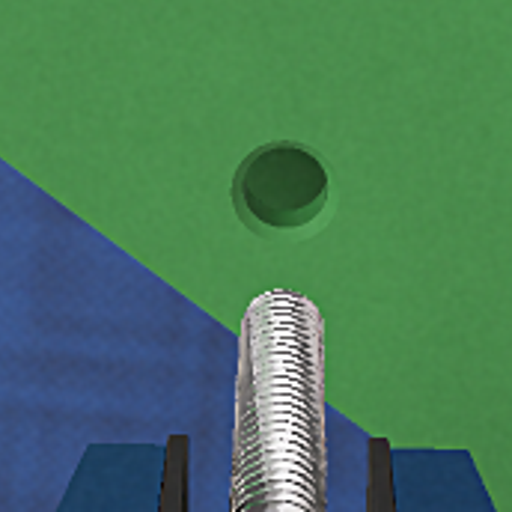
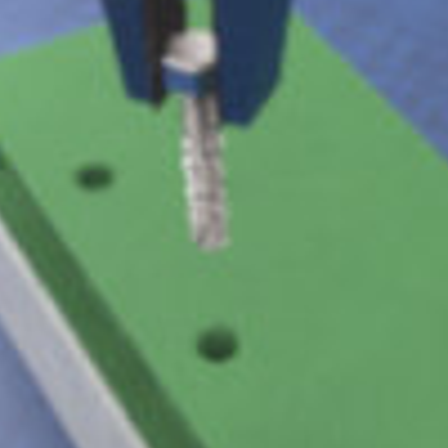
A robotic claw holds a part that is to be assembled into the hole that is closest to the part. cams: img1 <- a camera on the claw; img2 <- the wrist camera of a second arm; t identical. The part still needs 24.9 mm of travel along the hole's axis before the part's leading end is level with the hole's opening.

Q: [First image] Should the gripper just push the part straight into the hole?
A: Yes. It's lined up and straight, so push it straight in.
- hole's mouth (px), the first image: (285, 192)
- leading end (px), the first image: (282, 325)
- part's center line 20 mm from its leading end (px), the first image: (278, 474)
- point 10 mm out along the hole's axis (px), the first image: (284, 240)
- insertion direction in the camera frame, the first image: [0.02, -0.17, 0.98]
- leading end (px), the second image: (210, 239)
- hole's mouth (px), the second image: (218, 343)
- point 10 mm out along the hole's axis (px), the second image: (215, 303)
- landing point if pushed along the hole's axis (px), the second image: (218, 343)
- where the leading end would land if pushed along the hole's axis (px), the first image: (285, 191)
